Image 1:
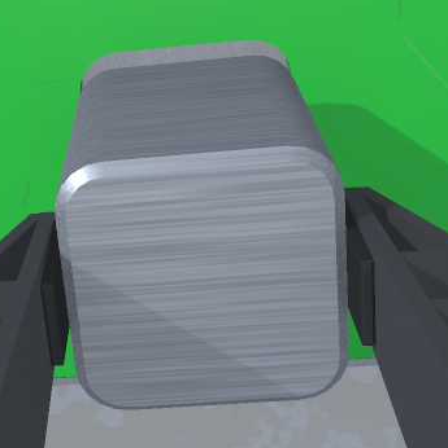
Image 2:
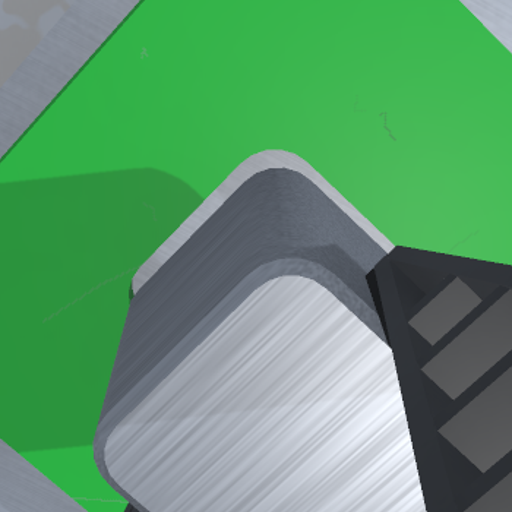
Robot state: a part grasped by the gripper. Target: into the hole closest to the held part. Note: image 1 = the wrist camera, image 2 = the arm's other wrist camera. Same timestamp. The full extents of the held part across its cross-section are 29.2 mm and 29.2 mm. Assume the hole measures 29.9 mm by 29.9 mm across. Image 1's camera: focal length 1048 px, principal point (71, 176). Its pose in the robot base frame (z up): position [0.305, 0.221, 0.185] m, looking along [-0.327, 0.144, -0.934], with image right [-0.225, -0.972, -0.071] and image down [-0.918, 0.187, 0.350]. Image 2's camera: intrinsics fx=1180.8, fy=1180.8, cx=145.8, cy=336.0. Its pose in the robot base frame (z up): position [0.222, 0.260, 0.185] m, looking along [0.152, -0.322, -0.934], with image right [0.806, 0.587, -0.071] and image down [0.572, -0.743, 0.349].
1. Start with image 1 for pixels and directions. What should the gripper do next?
It's lined up and straight, so guide it straight in.

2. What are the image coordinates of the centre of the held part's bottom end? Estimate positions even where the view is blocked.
(191, 162)

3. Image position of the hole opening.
(189, 147)

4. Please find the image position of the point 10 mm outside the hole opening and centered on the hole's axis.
(192, 170)

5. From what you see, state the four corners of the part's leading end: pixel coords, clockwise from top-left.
(83, 77), (285, 58), (293, 243), (104, 257)

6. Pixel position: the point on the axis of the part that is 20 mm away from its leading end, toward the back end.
(197, 218)

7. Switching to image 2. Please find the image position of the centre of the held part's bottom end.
(277, 313)

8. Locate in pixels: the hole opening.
(274, 294)

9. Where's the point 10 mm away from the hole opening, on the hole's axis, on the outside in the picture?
(277, 321)

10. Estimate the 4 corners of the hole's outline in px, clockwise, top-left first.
(273, 129), (442, 291), (275, 444), (110, 298)

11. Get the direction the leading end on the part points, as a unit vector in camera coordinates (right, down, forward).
[0.07, -0.35, 0.93]

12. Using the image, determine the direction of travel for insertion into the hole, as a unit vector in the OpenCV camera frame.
[0.07, -0.35, 0.93]

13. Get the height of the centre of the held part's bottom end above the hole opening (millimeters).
7.1

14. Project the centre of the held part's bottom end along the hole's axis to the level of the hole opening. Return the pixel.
(276, 295)

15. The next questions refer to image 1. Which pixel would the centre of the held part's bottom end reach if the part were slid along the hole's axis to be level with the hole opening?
(189, 145)
